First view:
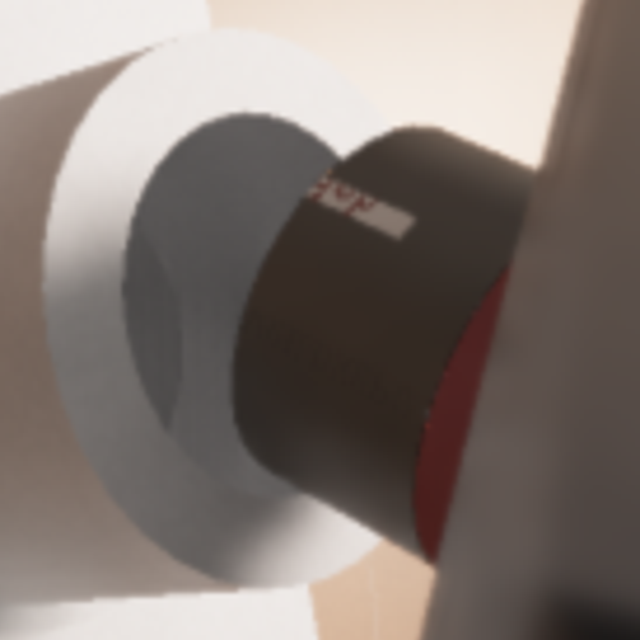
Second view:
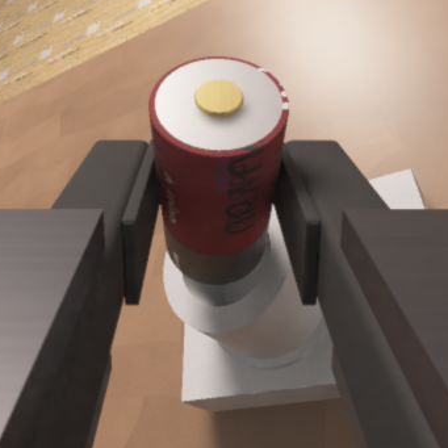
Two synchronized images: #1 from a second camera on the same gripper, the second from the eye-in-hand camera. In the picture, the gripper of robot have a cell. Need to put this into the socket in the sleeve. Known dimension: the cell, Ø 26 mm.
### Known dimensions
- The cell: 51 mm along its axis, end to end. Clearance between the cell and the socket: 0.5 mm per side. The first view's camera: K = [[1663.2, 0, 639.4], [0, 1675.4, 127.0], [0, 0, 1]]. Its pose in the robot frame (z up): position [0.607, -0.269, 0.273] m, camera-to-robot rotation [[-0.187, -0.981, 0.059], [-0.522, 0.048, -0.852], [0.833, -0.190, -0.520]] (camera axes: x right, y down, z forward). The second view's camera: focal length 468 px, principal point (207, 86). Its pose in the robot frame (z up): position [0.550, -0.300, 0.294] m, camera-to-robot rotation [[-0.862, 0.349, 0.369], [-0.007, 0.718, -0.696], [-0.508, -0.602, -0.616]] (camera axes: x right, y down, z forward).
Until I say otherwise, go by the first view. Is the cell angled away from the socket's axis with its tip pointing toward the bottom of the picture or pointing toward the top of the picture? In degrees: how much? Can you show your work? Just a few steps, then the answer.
Tip at (365, 300)
10 mm back along its center line: (479, 357)
If it were straight, that would be at (478, 279)
The difference has a component of 77.5 px toward the bottom of the picture
At about 15.29 px/mm, that's 77.5 / 15.29 = 5.1 mm
Its back end leans asin(5.1 / 10) = 31° that way, so its tip points toward the top of the picture
So: up, 31 degrees
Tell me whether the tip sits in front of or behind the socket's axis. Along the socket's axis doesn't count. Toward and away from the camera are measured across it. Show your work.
The first view: tip at (365, 300), socket at (276, 300)
The second view: tip at (215, 235), socket at (224, 253)
Let g be the gap along the axis, d the offset away from the first view's camera, and s the offset downward in the first view
s ≈ 1.1 mm
In the first view it looks 5.9 mm out along the axis: 0.71 g + 0.7 d = 5.9
In the second view it looks -2.1 mm across the axis (down is positive): -0.73 d - 0.68 s = -2.1
Solving: g = 6.5 mm, d = 1.9 mm
So: behind
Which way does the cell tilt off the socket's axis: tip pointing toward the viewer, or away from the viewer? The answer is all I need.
toward
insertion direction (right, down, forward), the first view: [-0.83, 0.19, 0.52]
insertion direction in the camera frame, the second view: [0.51, 0.60, 0.62]
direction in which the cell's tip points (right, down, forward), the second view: [0.00, 0.72, 0.69]
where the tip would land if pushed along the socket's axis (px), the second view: (227, 245)
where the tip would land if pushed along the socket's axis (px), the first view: (297, 312)
